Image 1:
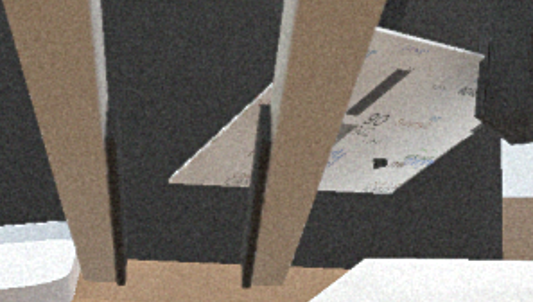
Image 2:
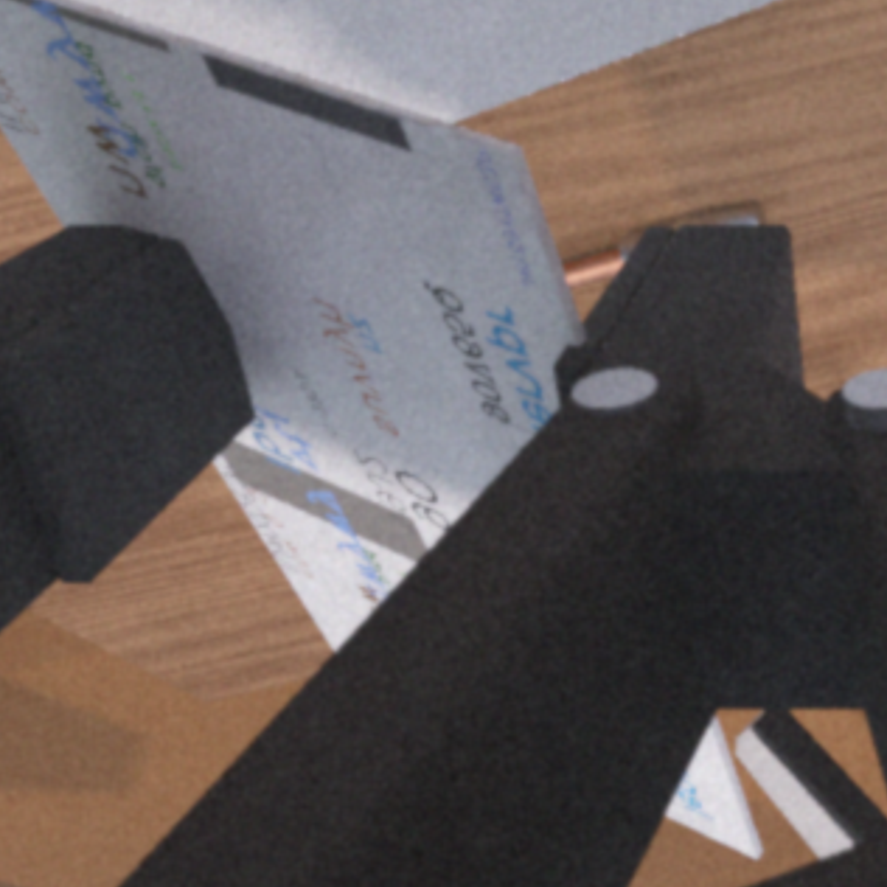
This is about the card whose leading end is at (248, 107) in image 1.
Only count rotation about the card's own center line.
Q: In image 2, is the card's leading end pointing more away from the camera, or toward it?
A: away

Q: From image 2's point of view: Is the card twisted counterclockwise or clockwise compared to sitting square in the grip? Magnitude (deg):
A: 26° clockwise
